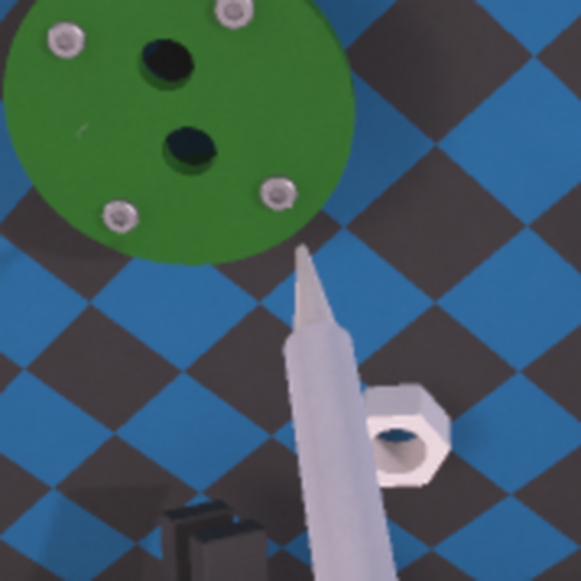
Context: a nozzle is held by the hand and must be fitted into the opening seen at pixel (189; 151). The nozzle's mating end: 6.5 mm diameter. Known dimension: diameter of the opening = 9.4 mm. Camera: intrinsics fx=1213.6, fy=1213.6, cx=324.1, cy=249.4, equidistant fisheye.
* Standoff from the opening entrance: 28.9 mm

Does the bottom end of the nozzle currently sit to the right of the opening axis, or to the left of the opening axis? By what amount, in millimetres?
20.7 mm right

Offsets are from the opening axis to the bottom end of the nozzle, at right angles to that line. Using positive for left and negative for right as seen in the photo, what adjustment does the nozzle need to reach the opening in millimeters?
+20.7 mm
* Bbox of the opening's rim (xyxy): [162, 126, 216, 176]
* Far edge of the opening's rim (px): [184, 175]
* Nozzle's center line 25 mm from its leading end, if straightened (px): [287, 351]
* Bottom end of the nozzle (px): [302, 248]
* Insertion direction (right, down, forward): [0.06, -0.53, 0.85]
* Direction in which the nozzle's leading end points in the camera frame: [-0.12, -0.64, 0.76]
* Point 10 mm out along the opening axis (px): [179, 180]

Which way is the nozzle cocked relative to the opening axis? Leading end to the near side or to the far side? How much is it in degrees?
5 degrees to the near side
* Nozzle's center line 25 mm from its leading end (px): [321, 370]
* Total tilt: 13 degrees
